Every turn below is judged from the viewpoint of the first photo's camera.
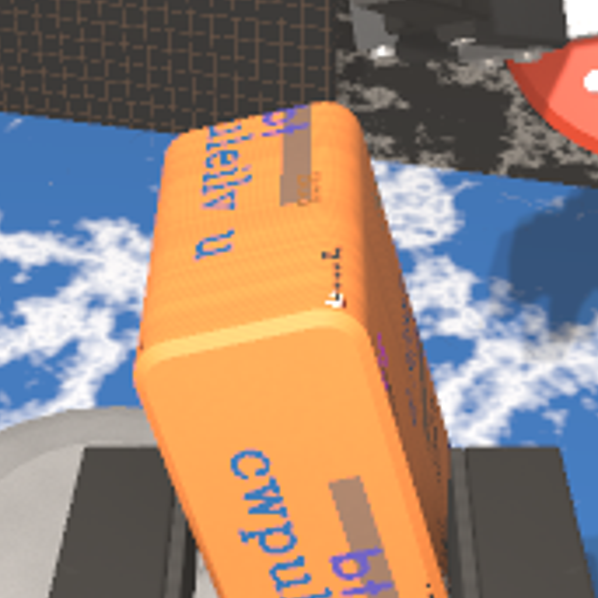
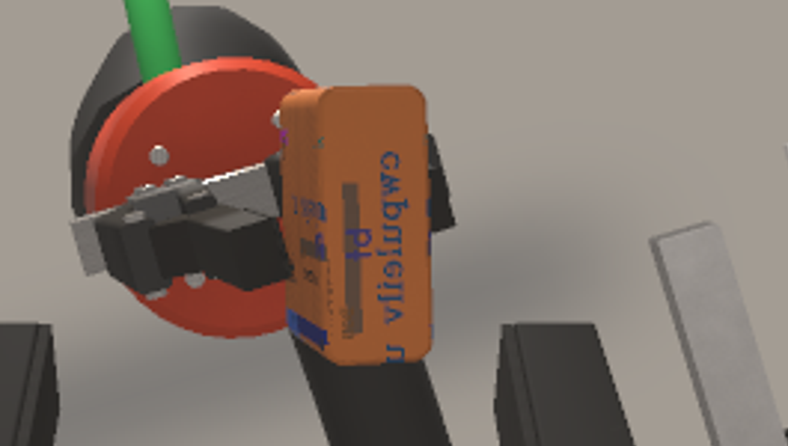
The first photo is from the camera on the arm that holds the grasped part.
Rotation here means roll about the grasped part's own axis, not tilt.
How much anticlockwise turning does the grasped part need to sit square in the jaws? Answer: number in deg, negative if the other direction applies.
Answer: -15
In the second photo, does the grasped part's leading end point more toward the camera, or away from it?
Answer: toward
